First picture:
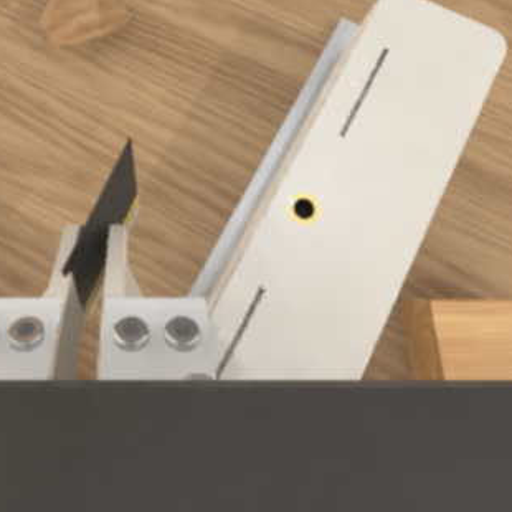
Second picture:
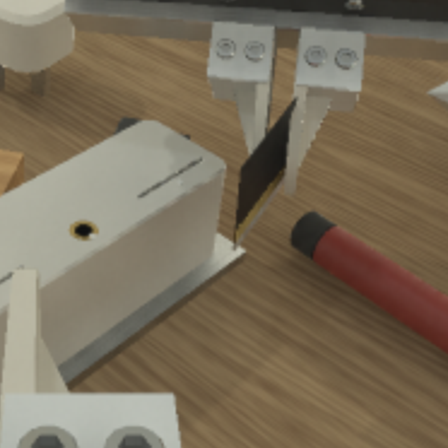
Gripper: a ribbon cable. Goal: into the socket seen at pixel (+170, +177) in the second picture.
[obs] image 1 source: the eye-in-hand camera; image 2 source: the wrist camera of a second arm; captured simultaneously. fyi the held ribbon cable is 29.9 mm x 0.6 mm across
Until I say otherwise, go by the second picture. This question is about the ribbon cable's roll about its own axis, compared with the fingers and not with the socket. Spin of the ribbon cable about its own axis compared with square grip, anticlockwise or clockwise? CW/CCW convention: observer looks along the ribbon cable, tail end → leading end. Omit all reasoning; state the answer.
Clockwise
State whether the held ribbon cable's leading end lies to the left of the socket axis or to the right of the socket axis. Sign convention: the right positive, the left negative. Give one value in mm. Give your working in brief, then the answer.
Leading end at (259, 215), socket at (170, 177)
Gap along the axis ≈ 7.4 mm
Pushed straight in, it lands at (256, 234)
Its miss has a component of 92.4 px to the right
Scale that way ≈ 3.3 px/mm
Offset = 92.4 / 3.3 = 28.0 mm
Final answer: 28.0
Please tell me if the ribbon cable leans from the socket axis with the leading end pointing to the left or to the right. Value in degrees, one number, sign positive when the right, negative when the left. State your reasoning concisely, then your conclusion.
Leading end at (259, 215)
30 mm back along its center line: (267, 148)
If it were straight, that would be at (274, 130)
The difference has a component of 5.6 px to the left
At about 3.79 px/mm, that's 5.6 / 3.79 = 1.5 mm
Its tail end leans asin(1.5 / 30) = 3° that way, so its leading end points to the right
Final answer: 3
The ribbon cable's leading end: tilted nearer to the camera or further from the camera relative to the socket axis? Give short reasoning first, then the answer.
If it were straight, the ribbon cable would be seen about 51° from end-on
It's seen about 36° from end-on
Its tail end leans 51 - 36 = 15° nearer to the camera, so its leading end points further from the camera
Final answer: Further
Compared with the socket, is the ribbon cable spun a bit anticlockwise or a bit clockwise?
anticlockwise
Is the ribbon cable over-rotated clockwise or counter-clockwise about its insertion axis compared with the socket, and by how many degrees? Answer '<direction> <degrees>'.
counter-clockwise 9
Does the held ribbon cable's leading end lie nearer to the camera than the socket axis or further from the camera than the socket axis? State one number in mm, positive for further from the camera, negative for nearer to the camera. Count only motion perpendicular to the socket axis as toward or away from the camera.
-20.7
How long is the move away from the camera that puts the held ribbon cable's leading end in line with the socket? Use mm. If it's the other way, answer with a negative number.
20.7
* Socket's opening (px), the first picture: (234, 343)
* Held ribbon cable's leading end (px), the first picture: (114, 260)
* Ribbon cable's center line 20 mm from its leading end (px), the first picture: (107, 231)
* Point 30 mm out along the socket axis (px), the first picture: (247, 358)
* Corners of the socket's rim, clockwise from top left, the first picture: (260, 286), (265, 289), (205, 404), (201, 400)
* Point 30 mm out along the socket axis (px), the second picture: (179, 98)
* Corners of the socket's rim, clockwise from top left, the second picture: (136, 196), (200, 157), (203, 159), (139, 198)
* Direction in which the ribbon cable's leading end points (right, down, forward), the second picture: [0.08, 0.71, 0.70]
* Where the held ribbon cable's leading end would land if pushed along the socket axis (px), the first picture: (118, 262)
